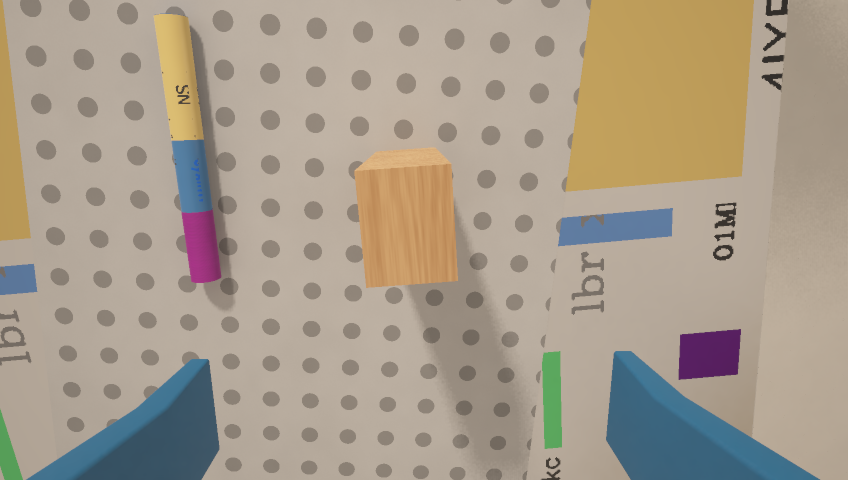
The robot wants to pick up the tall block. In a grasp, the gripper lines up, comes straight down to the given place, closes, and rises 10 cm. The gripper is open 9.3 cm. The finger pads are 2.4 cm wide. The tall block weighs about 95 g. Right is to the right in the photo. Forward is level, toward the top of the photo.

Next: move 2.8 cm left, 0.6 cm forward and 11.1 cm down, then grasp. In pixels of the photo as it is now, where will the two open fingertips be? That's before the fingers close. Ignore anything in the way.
(245, 256) and (453, 253)

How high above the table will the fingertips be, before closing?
6.8 cm

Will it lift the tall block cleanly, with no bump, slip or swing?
Yes.

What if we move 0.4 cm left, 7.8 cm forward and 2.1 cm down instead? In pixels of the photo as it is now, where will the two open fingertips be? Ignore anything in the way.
(200, 62) and (588, 60)
